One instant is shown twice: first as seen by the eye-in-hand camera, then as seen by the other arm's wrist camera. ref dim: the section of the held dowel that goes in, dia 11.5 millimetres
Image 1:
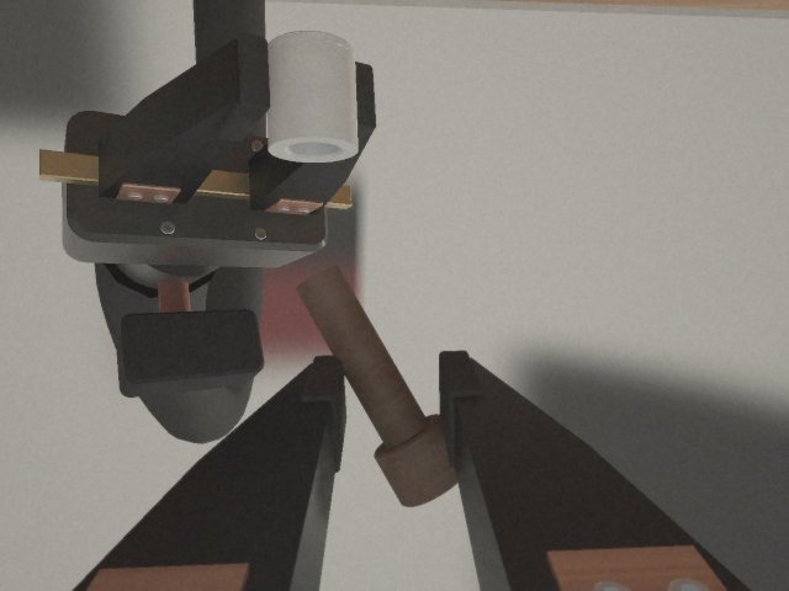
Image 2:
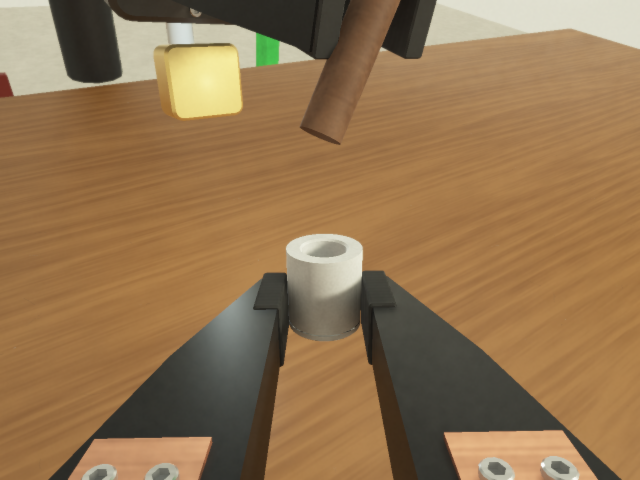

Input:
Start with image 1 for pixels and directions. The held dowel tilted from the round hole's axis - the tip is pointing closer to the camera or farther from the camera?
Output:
Farther
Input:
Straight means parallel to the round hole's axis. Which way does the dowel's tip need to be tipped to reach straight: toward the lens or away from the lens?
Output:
Toward the lens, by 5°.
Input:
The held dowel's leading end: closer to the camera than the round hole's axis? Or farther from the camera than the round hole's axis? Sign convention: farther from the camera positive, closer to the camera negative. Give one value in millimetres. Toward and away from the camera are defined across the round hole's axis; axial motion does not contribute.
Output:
-1.8
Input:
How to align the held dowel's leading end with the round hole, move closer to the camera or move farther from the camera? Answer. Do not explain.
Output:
Farther
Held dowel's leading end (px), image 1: (316, 277)
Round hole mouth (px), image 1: (313, 150)
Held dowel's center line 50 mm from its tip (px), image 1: (423, 462)
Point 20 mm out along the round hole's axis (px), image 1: (316, 233)
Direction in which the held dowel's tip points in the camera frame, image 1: [-0.50, -0.87, 0.03]
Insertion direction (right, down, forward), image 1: [-0.04, -1.00, 0.03]
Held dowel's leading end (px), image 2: (320, 135)
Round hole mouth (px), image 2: (324, 247)
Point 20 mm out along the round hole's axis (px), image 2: (323, 177)
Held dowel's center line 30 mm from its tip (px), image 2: (365, 24)
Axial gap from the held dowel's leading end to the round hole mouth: 30.5 mm
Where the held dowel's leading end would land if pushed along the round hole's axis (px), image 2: (320, 245)
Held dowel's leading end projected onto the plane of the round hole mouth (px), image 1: (312, 148)
